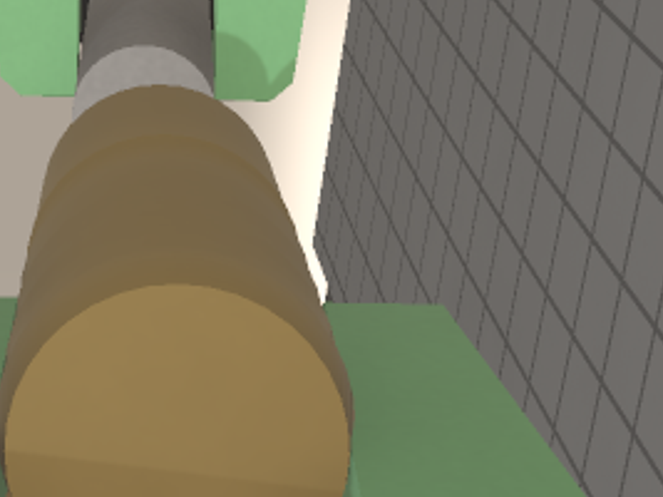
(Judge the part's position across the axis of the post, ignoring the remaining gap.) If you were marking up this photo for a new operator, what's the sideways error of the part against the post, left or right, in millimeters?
Right, 2 mm
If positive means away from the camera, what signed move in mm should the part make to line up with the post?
-1 mm
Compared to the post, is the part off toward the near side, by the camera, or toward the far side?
Toward the far side, 1 mm.
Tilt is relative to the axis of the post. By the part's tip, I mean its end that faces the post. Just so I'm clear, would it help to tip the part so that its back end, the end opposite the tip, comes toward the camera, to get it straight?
No
